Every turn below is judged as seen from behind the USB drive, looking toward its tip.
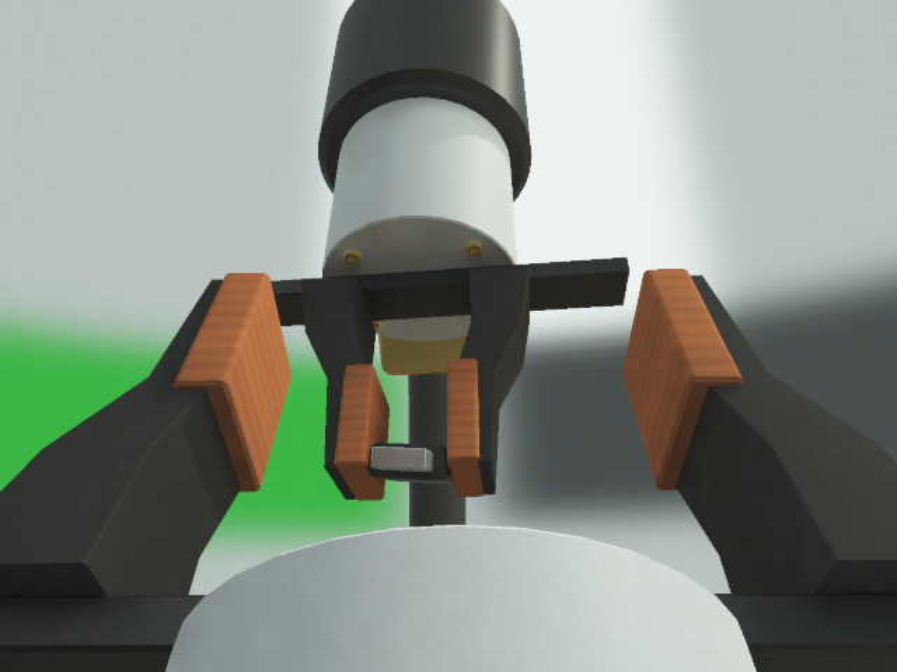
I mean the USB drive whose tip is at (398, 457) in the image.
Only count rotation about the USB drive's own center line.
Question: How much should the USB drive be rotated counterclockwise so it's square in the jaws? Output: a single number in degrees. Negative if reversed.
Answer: -5

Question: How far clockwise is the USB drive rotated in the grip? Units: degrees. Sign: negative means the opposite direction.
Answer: -5
